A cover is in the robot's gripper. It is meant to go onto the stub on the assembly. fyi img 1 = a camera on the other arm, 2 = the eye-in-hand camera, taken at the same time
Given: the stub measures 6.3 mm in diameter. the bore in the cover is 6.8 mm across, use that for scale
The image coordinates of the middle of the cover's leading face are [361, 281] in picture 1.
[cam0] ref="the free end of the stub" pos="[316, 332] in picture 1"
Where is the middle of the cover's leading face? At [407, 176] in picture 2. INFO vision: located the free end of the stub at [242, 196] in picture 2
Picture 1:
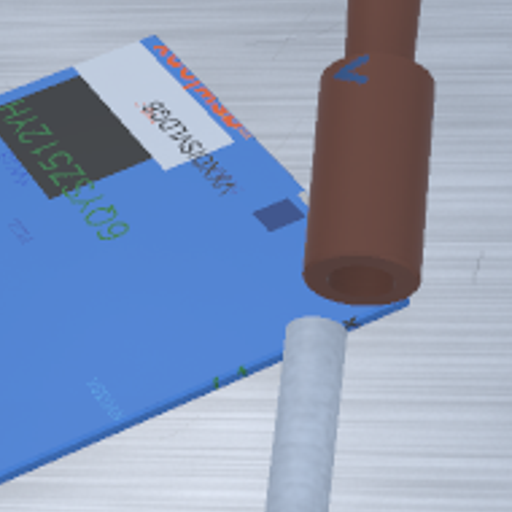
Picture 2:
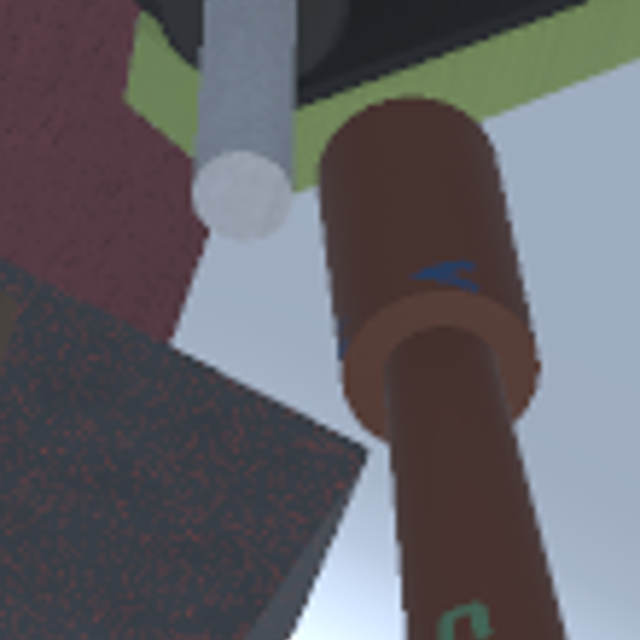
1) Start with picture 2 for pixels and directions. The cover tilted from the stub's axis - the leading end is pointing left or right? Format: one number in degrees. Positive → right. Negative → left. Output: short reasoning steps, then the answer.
Leading end at [407, 176]
30 mm back along its center line: [456, 468]
If it were straight, that would be at [418, 453]
The difference has a component of 39.0 px right
At about 17.93 px/mm, that's 39.0 / 17.93 = 2.2 mm
Its back end leans asin(2.2 / 30) = 4° that way, so its leading end points left
So: -4
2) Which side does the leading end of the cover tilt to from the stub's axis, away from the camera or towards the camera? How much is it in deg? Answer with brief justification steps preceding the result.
If it were straight, the cover would be seen about 30° from end-on
It's seen about 32° from end-on
Its back end leans 32 - 30 = 2° away from the camera, so its leading end points towards the camera
So: Towards, 2°
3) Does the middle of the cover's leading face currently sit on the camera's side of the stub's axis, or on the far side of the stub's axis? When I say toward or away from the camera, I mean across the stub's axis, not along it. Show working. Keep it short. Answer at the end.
Picture 2: leading end at [407, 176], stub at [242, 196]
Picture 1: leading end at [361, 281], stub at [316, 332]
Let g be the gap along the axis, d the offset away from picture 2's camera, and s the offset to the right in picture 2
s ≈ 10.4 mm
In picture 2 it looks -2.0 mm out along the axis: 0.51 g + 0.86 d - 0.05 s = -2.0
In picture 1 it looks 5.2 mm out along the axis: 0.88 g + 0.08 d + 0.47 s = 5.2
Solving: g = 0.5 mm, d = -2.0 mm
So: Camera's side
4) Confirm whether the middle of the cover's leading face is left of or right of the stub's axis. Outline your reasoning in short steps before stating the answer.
Leading end at [407, 176], stub at [242, 196]
Gap along the axis ≈ 0.5 mm
Pushed straight on, it lands at [407, 171]
Its miss has a component of 164.9 px right
Scale that way ≈ 15.84 px/mm
Offset = 164.9 / 15.84 = 10.4 mm
So: Right
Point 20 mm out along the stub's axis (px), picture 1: [335, 163]
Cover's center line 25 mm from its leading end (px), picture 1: [380, 51]
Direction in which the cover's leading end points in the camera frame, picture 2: [-0.13, -0.72, 0.68]
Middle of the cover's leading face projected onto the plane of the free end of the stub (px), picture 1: [360, 286]
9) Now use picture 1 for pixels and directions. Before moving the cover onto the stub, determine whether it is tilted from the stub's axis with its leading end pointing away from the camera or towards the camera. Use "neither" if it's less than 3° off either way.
Away
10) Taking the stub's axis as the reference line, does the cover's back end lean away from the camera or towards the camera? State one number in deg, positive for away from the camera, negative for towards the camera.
-4
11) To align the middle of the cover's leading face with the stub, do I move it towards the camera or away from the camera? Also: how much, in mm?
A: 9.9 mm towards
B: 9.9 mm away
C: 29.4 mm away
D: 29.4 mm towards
B
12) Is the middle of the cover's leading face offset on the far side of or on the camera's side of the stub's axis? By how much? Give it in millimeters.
Camera's side, 9.9 mm
